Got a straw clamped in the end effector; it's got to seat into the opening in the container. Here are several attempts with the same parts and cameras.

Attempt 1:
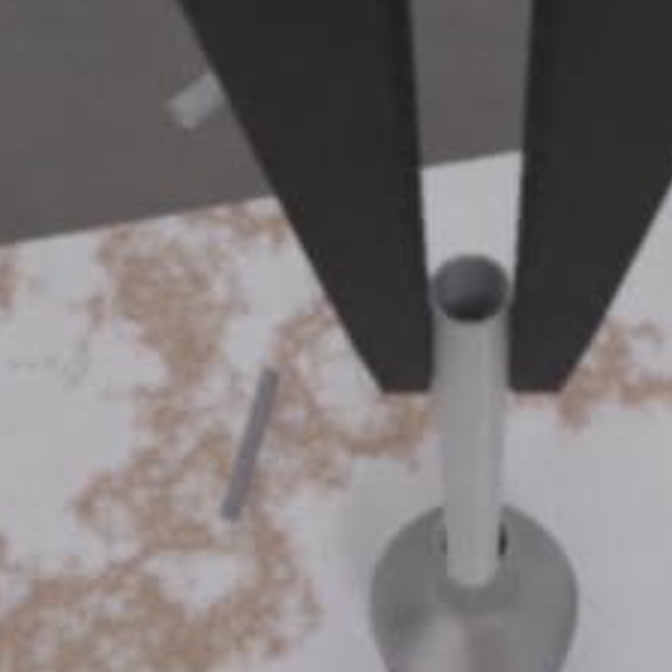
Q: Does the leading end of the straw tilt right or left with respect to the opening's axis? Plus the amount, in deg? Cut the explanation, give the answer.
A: 0°
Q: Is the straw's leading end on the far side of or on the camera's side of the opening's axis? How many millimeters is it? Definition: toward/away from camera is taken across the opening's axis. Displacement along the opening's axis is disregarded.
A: camera's side, 5.8 mm
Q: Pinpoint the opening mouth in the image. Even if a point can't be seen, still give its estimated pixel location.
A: [474, 540]
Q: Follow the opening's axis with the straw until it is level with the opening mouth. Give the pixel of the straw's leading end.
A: [472, 566]
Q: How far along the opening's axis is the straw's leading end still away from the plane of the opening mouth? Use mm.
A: 2.2 mm

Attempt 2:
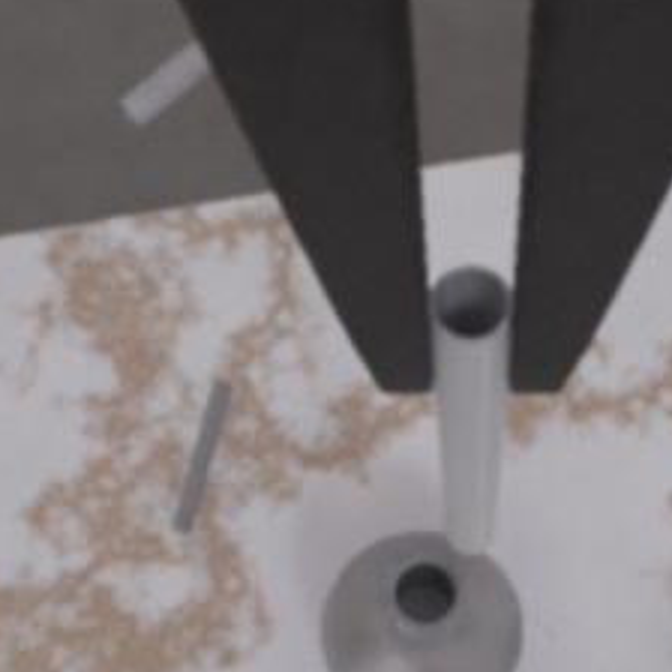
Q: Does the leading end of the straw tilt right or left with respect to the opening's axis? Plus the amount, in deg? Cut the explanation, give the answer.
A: right, 3°
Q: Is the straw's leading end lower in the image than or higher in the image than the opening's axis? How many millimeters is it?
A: higher, 11.0 mm
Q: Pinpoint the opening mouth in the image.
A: [425, 593]
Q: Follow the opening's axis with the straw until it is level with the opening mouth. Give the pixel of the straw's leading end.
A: [467, 546]
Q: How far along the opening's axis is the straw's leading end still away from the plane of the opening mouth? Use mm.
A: Unclear when looking along the axis: probably 0 to 20 mm. A look from the side would settle it.
